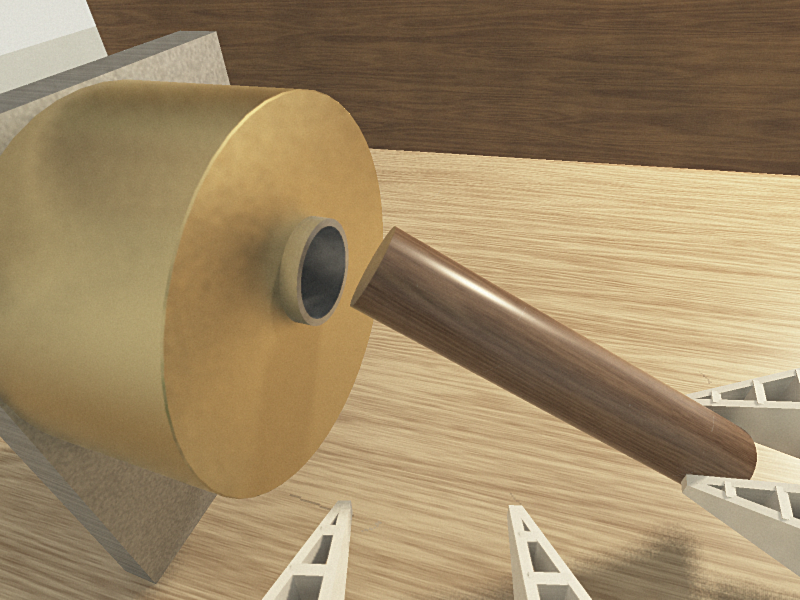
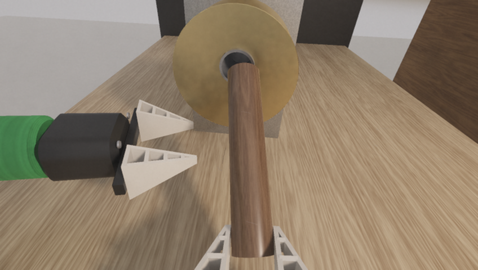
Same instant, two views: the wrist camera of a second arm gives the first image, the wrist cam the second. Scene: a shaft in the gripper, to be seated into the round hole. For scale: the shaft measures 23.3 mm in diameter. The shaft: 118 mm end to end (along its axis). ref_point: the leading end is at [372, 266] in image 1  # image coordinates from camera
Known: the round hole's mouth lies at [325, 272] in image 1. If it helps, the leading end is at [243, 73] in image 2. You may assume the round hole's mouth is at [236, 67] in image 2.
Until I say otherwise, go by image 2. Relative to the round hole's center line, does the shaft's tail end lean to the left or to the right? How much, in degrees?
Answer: right, 13°
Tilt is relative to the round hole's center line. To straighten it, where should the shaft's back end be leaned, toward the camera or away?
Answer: It should be leaned toward the camera.
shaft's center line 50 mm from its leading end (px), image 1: [532, 355]
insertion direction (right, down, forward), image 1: [-0.94, -0.18, 0.30]
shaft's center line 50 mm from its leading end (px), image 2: [246, 136]
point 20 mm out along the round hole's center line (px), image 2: [234, 77]
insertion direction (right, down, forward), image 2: [0.09, -0.58, 0.81]
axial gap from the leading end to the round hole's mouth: 10.5 mm
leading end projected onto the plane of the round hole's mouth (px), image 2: [244, 68]
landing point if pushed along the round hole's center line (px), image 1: [335, 260]
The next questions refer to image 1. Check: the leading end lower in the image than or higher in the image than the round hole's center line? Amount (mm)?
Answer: higher, 3.7 mm
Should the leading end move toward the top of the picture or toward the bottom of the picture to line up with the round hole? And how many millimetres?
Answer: down, 3.7 mm
